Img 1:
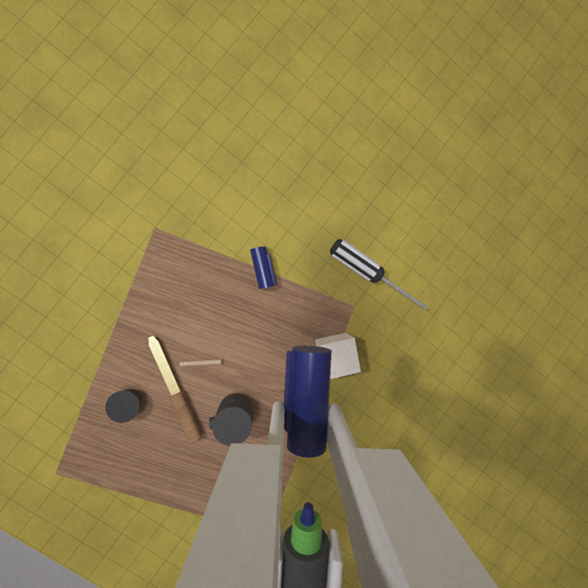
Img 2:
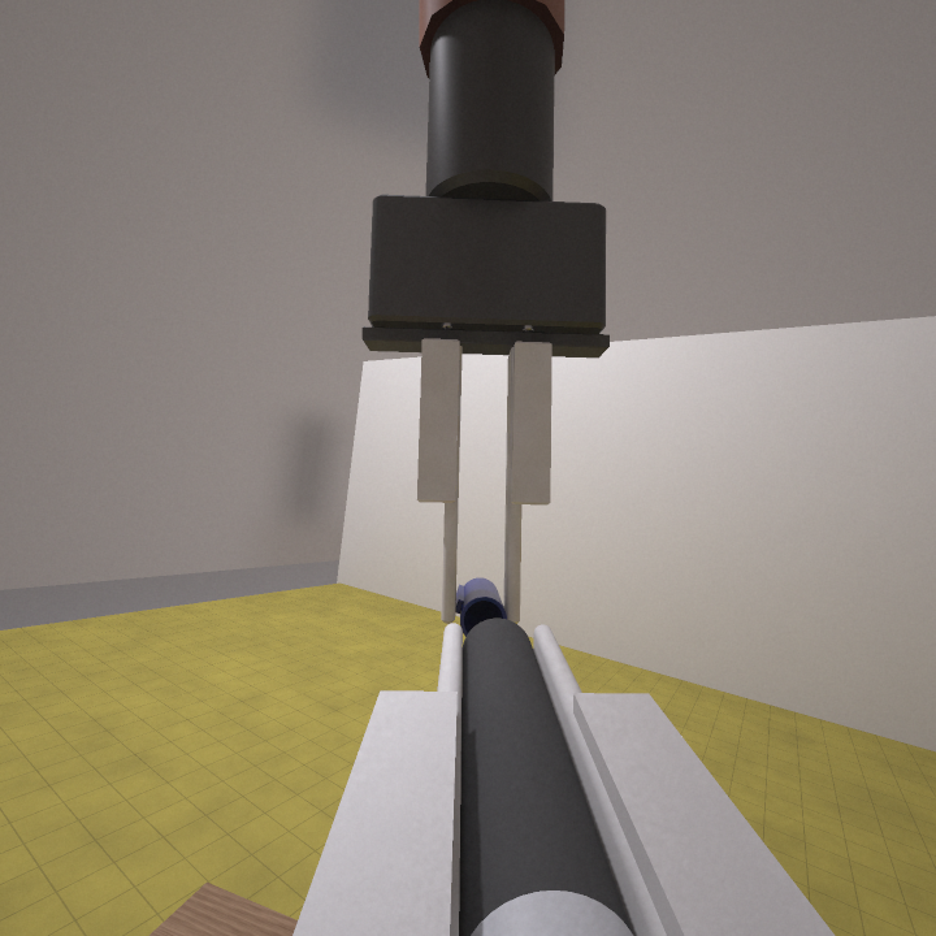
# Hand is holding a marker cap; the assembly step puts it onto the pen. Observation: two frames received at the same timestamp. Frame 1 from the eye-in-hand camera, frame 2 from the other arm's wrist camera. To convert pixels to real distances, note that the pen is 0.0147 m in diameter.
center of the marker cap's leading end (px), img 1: [306, 447]
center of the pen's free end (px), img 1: [308, 505]
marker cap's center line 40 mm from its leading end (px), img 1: [311, 363]
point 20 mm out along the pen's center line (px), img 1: [311, 465]
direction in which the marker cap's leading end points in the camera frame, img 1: [-0.06, 1.00, -0.01]
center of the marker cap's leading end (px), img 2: [483, 620]
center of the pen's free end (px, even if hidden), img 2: [493, 632]
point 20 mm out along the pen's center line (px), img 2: [490, 613]
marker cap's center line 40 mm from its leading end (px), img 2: [480, 600]
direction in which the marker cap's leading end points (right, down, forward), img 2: [0.03, -0.08, -1.00]
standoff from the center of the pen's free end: 26 mm
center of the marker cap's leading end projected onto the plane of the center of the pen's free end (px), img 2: [486, 646]
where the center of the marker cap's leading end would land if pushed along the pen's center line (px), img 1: [303, 497]
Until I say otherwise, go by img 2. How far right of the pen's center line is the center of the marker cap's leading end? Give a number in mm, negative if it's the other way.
-3
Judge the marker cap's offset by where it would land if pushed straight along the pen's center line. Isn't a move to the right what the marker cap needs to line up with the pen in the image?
Yes
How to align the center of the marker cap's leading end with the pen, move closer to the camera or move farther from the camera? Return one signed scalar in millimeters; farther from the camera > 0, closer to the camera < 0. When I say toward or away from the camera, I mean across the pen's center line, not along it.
-5
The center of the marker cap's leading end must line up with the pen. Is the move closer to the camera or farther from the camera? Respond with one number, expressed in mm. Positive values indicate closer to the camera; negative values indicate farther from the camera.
5
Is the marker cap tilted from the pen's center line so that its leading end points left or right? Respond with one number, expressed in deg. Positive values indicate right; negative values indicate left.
1
